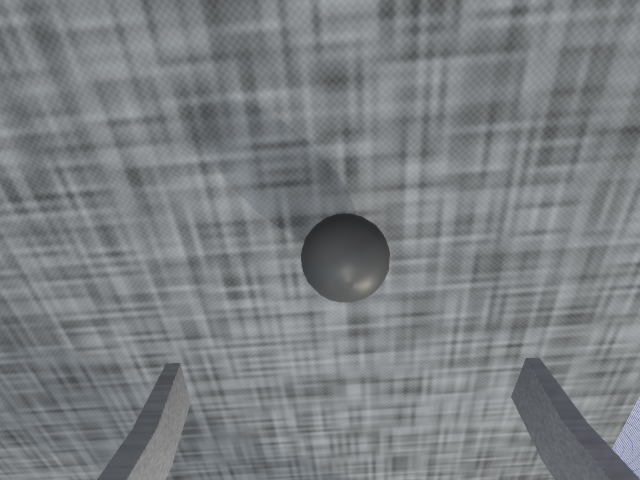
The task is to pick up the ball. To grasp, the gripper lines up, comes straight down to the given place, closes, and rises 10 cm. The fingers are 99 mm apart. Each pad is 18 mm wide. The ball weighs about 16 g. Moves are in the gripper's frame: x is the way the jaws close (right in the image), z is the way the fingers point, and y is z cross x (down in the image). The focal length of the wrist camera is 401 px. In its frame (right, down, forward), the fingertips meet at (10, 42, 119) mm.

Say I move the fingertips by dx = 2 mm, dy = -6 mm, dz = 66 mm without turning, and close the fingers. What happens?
It's held firmly, and lifts cleanly.

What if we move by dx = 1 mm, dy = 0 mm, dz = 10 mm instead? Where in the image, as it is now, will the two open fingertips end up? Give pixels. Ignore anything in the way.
(196, 357) and (506, 352)

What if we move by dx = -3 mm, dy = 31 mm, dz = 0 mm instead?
(192, 443) and (485, 438)

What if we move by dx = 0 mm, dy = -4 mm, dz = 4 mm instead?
(187, 361) and (515, 356)

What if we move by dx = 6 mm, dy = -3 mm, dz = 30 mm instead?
(225, 307) and (502, 303)

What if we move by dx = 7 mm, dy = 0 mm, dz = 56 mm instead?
(239, 270) and (476, 267)

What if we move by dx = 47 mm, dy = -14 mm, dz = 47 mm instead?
(338, 253) and (599, 250)
